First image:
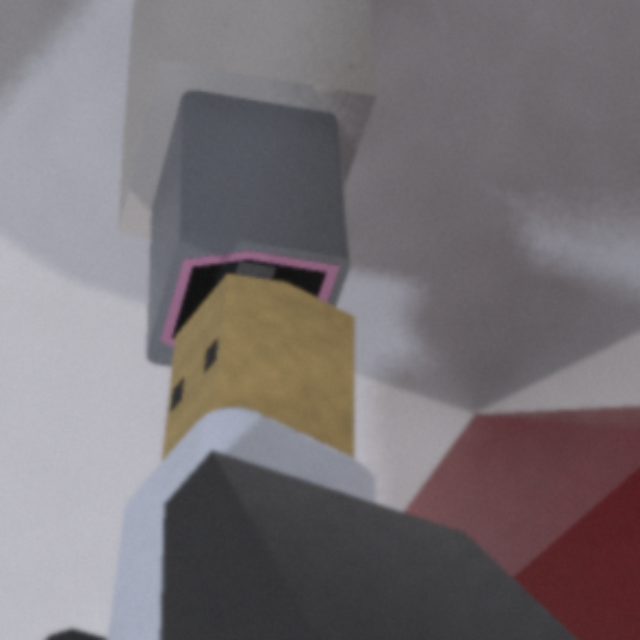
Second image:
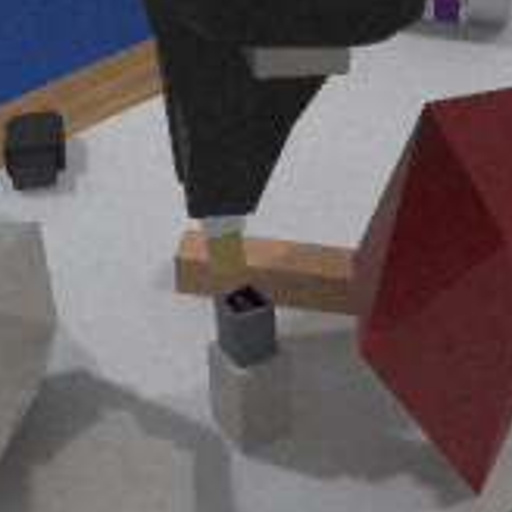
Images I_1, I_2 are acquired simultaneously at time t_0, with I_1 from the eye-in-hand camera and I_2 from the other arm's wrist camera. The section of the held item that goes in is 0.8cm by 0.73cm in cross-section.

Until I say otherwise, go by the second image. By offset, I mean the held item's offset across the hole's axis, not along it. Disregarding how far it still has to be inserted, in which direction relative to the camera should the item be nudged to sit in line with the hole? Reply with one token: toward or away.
toward

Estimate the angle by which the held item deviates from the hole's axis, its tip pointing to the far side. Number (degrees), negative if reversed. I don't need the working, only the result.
2

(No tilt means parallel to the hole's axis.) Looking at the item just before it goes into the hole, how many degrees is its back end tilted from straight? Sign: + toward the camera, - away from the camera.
+2°

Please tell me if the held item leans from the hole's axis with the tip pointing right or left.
right

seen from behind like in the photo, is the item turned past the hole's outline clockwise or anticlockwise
clockwise

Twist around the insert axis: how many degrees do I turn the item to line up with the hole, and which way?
18°, counterclockwise

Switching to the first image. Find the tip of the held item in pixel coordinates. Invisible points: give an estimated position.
(258, 330)

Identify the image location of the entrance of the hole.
(245, 312)

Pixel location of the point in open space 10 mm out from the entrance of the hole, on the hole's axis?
(247, 432)

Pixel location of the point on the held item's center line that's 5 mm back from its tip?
(254, 394)

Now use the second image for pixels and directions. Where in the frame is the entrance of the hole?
(244, 300)

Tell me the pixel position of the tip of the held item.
(227, 264)

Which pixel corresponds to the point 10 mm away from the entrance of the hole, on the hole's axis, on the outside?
(241, 264)

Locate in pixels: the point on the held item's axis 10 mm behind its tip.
(222, 228)

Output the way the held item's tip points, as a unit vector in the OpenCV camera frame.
[0.06, 0.64, 0.77]

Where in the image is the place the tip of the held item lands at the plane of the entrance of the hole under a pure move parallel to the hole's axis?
(229, 290)

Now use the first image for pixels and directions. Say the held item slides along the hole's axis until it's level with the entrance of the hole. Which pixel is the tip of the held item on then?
(255, 244)

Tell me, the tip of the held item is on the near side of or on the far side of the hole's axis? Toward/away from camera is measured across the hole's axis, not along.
near side

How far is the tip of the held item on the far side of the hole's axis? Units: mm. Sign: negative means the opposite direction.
-5.3
